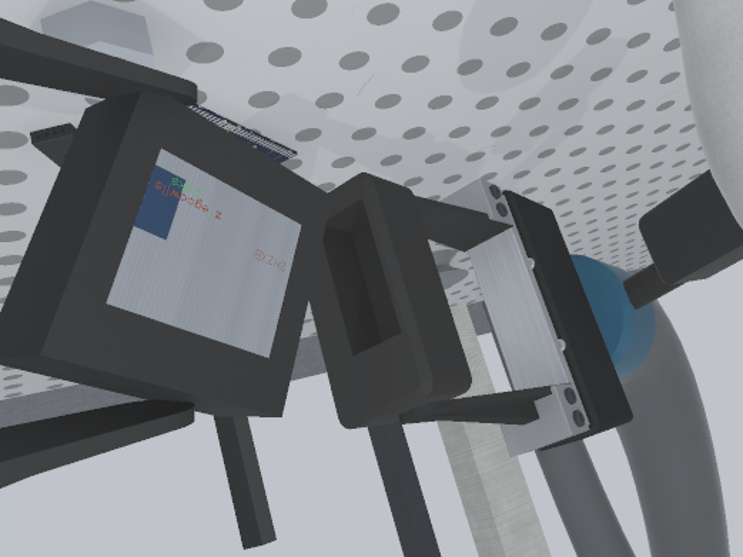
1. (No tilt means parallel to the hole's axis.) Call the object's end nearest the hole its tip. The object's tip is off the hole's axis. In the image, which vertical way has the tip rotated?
Down
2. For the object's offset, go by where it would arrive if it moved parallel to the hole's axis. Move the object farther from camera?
Yes
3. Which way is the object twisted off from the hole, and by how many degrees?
Clockwise, 19°
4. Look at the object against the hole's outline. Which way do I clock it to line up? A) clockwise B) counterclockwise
B
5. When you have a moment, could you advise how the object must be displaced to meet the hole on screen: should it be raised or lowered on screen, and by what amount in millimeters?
Raised, 7.6 mm
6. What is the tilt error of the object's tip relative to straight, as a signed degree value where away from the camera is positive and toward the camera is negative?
-7°
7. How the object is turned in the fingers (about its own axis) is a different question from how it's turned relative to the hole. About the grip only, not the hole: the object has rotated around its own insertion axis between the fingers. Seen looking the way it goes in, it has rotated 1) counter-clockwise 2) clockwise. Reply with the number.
1
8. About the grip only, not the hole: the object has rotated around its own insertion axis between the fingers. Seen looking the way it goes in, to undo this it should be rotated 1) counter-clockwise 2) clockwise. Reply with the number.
2
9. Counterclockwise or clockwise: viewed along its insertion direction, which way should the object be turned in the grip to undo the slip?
It should be turned clockwise in the grip.
